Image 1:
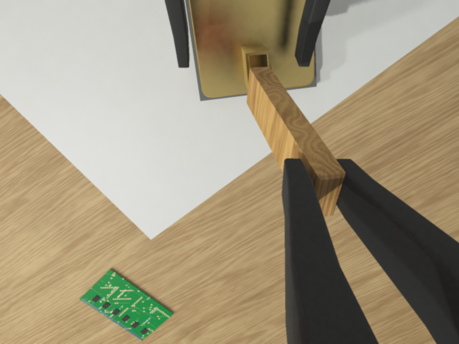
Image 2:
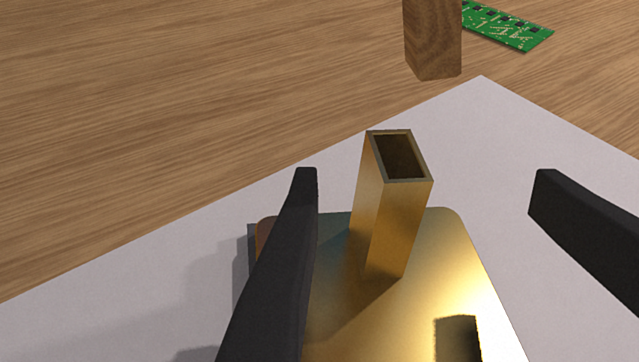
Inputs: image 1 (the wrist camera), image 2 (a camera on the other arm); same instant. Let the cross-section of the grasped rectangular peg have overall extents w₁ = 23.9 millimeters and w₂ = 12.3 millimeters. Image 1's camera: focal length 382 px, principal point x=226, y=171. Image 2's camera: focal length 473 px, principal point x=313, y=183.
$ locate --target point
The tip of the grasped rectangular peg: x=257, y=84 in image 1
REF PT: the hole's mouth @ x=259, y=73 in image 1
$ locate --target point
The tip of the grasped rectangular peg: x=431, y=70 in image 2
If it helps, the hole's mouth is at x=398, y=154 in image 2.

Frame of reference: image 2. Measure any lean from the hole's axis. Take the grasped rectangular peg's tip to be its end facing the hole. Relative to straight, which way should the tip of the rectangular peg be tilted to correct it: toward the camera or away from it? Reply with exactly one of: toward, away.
away
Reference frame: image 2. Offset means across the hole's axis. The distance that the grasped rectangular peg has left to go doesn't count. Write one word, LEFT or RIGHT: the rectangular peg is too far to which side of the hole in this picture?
RIGHT
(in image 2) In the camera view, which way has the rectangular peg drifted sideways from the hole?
To the right
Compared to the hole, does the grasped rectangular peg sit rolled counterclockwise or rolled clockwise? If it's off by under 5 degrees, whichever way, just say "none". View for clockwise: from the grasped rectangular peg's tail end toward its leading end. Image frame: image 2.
Clockwise
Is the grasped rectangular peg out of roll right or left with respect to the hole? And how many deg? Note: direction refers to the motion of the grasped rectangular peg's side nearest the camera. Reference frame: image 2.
Left, 8 degrees
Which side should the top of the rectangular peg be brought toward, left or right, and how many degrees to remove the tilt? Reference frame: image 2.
Right, 16°
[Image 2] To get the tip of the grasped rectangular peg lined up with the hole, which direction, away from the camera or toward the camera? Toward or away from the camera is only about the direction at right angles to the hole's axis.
Toward
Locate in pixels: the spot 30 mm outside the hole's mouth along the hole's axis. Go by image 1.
x=264, y=80
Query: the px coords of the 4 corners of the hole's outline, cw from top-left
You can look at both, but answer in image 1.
x=248, y=56, x=267, y=54, x=269, y=89, x=252, y=91
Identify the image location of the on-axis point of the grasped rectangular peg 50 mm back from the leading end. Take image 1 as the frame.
x=282, y=126
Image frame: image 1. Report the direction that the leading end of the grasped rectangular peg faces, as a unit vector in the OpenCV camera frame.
[-0.21, -0.62, 0.76]
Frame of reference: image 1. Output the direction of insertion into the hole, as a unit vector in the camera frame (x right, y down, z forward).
[-0.01, -0.39, 0.92]
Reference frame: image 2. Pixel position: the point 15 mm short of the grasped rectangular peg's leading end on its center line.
x=429, y=19
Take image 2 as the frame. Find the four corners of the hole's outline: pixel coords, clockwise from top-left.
x=373, y=133, x=406, y=132, x=425, y=176, x=389, y=178
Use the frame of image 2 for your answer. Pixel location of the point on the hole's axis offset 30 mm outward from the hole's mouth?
x=416, y=80
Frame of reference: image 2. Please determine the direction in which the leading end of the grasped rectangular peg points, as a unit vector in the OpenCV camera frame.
[0.14, 0.88, 0.46]
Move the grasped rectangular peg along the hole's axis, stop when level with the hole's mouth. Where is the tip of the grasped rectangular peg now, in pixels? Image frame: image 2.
x=409, y=150
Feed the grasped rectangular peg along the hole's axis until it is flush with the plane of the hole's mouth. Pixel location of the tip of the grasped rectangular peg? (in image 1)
x=252, y=76
